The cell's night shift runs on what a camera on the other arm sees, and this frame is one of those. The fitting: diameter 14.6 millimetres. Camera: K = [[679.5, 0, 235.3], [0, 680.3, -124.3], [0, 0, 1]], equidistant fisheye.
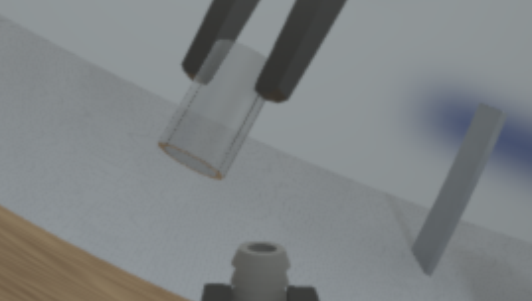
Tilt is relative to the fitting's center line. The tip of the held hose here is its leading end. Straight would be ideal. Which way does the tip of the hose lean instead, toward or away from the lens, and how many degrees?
Toward the lens, 24.2°

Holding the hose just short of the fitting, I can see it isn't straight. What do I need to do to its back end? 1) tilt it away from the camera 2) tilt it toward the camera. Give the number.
2

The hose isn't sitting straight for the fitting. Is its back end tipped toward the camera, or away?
Away

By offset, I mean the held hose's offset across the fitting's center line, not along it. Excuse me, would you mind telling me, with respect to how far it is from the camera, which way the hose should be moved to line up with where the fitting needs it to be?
Nearer the camera

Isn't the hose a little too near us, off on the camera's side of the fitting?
No

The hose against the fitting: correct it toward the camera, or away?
toward the camera

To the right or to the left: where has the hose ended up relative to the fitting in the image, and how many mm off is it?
To the left, 18.8 mm

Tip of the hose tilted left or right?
Left

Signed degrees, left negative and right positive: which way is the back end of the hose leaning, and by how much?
+24.3°
